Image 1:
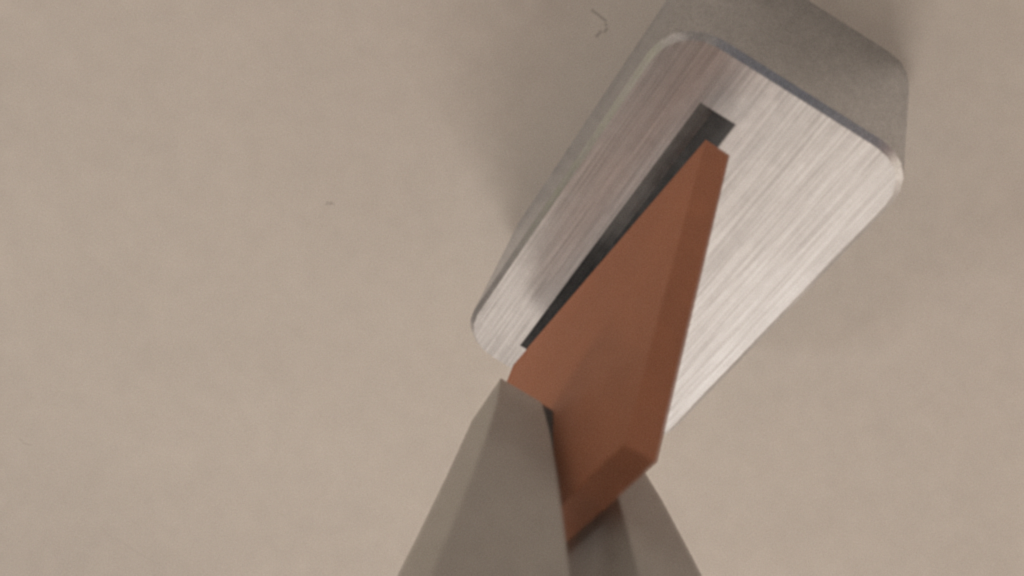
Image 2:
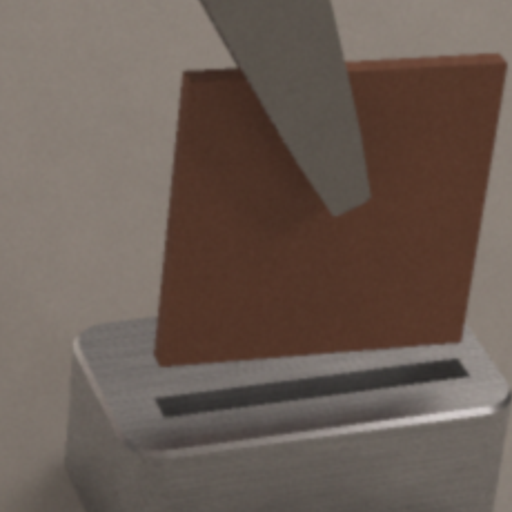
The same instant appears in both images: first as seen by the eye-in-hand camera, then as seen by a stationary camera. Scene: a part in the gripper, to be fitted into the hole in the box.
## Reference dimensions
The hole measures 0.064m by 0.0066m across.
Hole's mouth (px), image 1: (616,246)
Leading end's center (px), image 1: (610,270)
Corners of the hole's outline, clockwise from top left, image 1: (700,102), (736,124), (549,363), (519,345)
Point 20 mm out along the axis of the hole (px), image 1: (589,317)
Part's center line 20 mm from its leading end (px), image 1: (583,351)
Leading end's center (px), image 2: (308,349)
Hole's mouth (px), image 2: (313,387)
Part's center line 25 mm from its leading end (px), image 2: (323,239)
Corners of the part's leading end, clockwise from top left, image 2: (153,356), (453,332), (461,343), (159,368)
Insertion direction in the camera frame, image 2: [-0.04, 0.83, 0.55]
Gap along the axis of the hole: 9.4 mm
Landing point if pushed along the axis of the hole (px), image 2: (304,388)
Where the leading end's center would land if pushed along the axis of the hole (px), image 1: (622,238)
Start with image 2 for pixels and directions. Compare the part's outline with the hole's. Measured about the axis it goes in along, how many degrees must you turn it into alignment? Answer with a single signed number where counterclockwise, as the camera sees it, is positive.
+2 degrees
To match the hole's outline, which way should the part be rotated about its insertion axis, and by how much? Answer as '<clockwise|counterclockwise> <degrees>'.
counterclockwise 2
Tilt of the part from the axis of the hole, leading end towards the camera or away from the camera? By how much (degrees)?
3° towards
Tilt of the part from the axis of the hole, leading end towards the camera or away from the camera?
Towards
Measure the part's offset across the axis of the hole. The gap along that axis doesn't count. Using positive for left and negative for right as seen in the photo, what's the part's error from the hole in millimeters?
+1.8 mm
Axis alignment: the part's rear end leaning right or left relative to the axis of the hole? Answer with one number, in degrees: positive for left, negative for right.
0
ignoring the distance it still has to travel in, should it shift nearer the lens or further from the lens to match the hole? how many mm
further from the lens, 0.9 mm
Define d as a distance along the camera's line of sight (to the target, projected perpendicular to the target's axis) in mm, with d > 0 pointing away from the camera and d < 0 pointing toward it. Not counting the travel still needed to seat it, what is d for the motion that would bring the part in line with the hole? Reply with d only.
0.9
